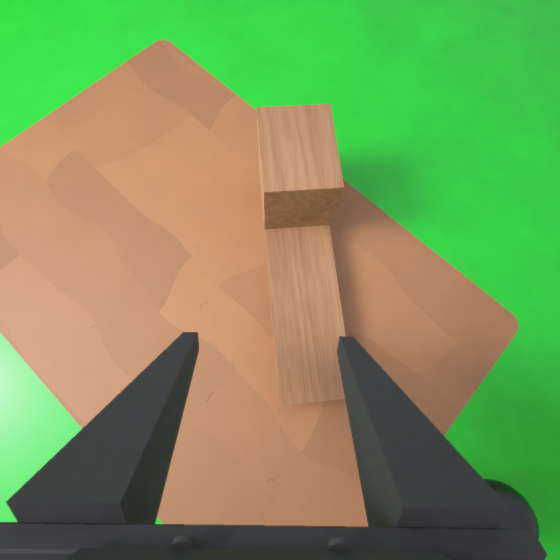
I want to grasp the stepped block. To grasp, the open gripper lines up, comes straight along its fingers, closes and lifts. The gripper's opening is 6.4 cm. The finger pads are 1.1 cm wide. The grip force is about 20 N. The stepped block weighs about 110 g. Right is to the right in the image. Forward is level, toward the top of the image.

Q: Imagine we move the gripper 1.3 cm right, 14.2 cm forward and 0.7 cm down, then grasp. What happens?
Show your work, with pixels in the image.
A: Open fingertips: (240, 103) and (345, 108)
Their height above the table: 4.8 cm
Way in: clear.
The fingers overlap it by 1.6 cm from their tips.
Width at the pads: 4.3 cm
Once gripped, the pads press on it about 5° from head-on.
Weight: about 110 g
Center of mass: (297, 213)
The pads can hold that.
Answer: It's held firmly, and lifts cleanly.
